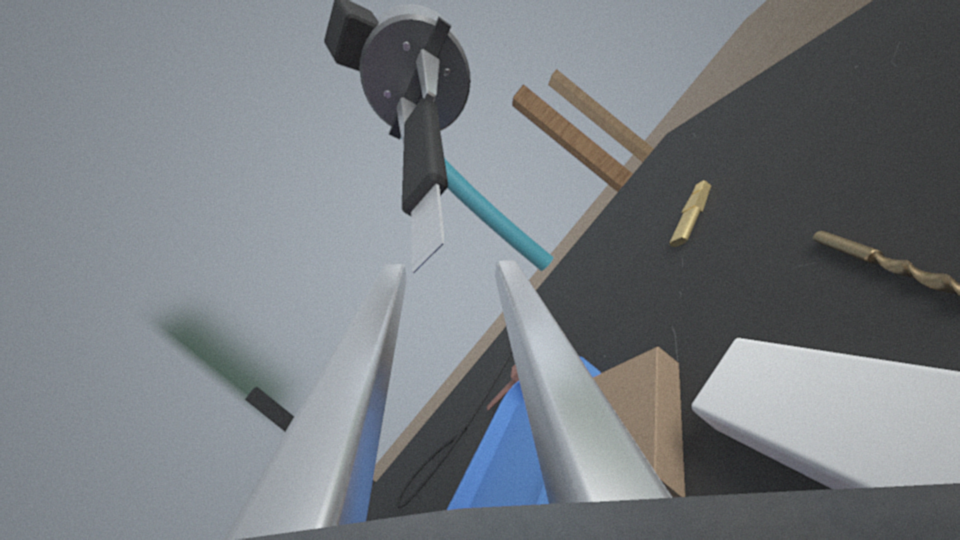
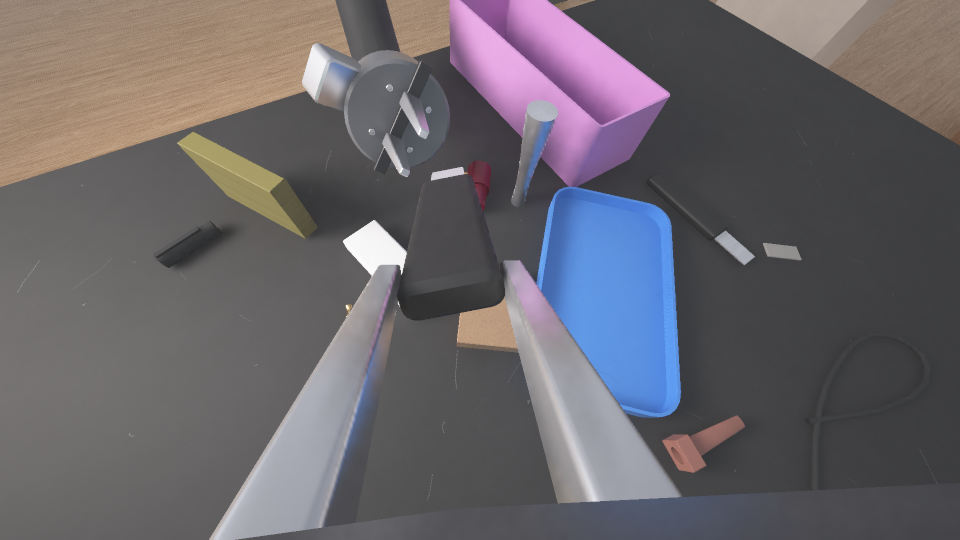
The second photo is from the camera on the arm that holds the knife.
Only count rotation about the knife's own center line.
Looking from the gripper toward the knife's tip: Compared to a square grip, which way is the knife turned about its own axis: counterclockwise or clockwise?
Counterclockwise
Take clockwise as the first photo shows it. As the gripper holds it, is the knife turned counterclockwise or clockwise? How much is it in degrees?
Clockwise, 10 degrees
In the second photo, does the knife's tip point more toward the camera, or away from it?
Away
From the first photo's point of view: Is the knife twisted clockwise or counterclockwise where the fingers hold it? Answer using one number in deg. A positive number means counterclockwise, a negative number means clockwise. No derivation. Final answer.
-10
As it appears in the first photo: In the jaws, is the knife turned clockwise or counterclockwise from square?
Clockwise
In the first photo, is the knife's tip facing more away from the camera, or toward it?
Toward
